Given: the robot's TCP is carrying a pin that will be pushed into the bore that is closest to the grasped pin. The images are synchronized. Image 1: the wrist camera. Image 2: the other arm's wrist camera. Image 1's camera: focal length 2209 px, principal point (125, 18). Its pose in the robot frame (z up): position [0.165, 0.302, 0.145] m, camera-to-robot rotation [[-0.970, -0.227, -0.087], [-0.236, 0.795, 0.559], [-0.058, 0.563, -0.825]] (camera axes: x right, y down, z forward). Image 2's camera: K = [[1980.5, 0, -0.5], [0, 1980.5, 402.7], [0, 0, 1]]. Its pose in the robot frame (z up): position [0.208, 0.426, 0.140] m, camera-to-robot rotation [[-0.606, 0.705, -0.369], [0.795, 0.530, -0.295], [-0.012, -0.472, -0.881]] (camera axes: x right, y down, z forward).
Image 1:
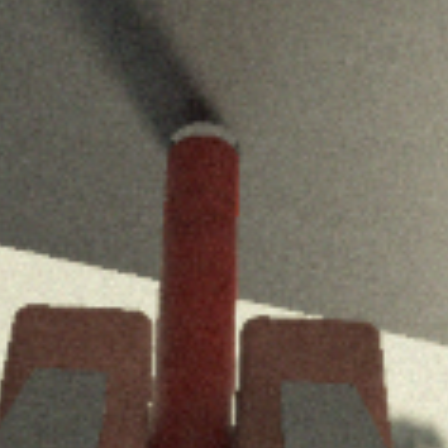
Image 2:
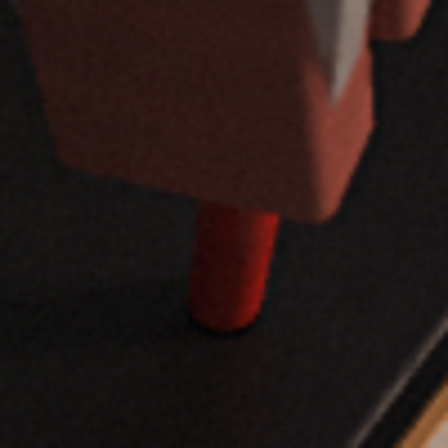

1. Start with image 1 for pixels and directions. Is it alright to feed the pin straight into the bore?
Yes. It's lined up and straight, so push it straight in.
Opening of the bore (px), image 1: (203, 153)
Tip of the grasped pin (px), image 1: (203, 162)
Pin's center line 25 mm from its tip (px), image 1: (192, 419)
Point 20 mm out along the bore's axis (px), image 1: (194, 350)
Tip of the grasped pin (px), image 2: (223, 297)
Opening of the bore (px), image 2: (222, 306)
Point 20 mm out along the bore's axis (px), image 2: (251, 132)
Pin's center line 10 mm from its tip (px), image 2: (237, 215)
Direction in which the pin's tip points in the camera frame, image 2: [0.01, 0.47, 0.88]
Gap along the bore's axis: 1 mm
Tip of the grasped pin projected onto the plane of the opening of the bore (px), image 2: (222, 305)
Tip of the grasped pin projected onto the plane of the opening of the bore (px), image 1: (203, 152)
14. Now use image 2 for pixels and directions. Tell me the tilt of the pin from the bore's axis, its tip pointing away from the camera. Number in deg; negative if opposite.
0
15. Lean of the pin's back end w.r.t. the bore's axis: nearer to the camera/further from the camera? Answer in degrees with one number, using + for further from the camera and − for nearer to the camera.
0
